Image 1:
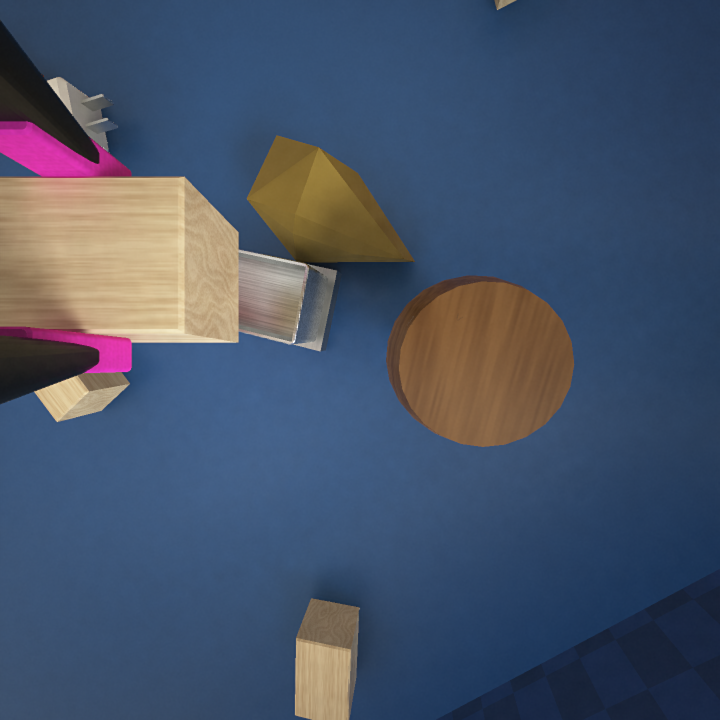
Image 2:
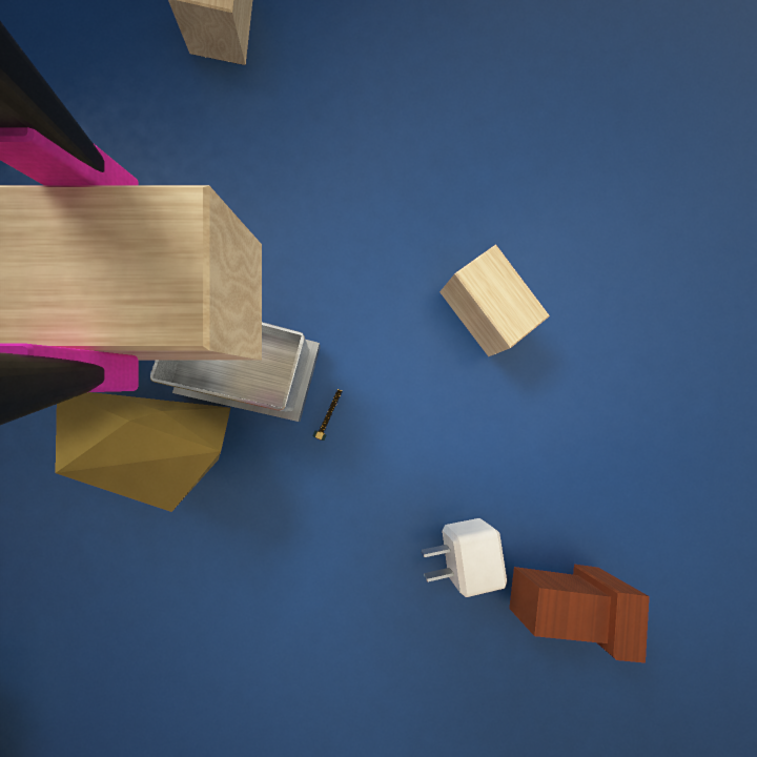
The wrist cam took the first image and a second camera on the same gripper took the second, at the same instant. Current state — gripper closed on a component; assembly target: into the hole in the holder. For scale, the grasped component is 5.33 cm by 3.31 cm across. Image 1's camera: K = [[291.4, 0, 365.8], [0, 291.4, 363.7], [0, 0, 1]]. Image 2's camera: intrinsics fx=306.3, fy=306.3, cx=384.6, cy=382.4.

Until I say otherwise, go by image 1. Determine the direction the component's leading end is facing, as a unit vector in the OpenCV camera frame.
[0.00, 0.00, 1.00]
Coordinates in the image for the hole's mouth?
(244, 292)
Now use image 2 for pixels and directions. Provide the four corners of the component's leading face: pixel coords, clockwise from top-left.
(80, 248), (259, 248), (259, 357), (80, 357)
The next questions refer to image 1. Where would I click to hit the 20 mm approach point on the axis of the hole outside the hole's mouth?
(216, 285)
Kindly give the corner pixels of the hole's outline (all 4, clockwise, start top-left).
(197, 243), (305, 266), (291, 341), (187, 315)
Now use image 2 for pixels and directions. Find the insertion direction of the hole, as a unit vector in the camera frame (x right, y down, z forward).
[-0.16, 0.11, 0.98]
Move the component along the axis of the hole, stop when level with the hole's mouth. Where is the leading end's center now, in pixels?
(229, 344)
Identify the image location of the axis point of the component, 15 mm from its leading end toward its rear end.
(126, 286)
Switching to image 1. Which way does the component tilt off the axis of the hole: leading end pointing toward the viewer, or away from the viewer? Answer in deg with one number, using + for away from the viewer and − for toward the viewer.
8
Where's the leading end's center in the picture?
(151, 288)
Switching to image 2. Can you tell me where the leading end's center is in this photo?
(170, 302)
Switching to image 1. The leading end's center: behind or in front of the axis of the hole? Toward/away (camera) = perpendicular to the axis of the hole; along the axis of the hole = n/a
in front
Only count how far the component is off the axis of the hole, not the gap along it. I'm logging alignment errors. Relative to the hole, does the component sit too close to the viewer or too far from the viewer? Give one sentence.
It sits too close to the viewer.
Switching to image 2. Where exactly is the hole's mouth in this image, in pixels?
(230, 355)
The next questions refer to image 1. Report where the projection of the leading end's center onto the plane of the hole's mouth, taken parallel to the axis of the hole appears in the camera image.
(245, 303)
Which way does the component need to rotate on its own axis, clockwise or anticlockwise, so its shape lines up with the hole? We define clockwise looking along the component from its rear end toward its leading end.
clockwise
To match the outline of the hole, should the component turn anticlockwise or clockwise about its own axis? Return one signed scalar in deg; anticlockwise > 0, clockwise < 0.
-14
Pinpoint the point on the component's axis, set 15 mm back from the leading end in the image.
(107, 272)
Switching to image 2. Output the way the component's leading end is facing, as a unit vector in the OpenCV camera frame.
[0.00, 0.00, 1.00]
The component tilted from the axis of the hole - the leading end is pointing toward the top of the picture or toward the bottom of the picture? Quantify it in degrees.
6° up
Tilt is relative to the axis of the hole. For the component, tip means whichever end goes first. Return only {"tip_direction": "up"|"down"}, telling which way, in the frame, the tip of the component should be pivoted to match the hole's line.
{"tip_direction": "down"}
